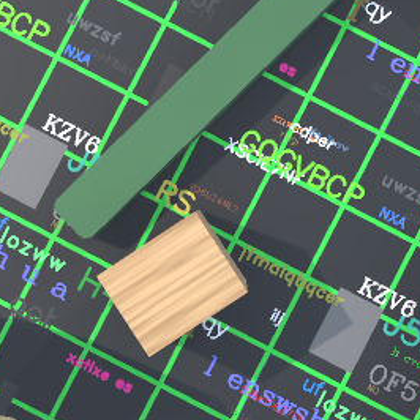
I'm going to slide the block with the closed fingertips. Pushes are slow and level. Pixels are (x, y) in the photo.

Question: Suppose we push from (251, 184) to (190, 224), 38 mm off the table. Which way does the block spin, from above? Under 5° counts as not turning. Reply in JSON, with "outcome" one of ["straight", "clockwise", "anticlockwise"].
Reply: {"outcome": "anticlockwise"}

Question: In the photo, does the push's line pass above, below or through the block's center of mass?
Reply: Above it

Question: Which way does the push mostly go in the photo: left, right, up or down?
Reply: left
